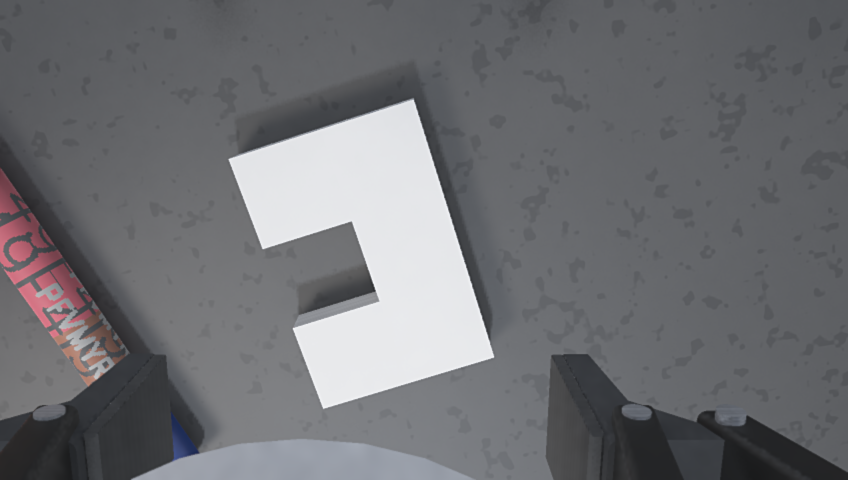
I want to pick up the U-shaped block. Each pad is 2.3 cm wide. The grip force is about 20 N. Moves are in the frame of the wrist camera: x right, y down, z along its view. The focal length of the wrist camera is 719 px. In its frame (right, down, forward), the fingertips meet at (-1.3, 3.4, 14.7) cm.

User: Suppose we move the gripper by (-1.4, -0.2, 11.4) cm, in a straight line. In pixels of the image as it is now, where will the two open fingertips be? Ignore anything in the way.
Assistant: (242, 329) and (455, 329)

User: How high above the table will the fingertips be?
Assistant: -1.5 cm

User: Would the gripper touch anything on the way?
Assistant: Yes.

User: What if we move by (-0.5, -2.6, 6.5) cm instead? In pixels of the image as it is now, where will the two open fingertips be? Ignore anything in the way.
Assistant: (231, 267) and (492, 268)

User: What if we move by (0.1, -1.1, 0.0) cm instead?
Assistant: (175, 352) and (552, 353)

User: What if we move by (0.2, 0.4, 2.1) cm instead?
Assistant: (211, 401) and (541, 401)

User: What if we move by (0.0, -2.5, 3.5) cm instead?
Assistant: (219, 276) and (524, 277)

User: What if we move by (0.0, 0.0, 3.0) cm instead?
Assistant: (214, 378) and (526, 378)

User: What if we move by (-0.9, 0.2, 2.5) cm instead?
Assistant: (167, 389) and (491, 389)

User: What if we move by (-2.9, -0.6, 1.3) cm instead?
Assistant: (60, 367) and (407, 367)
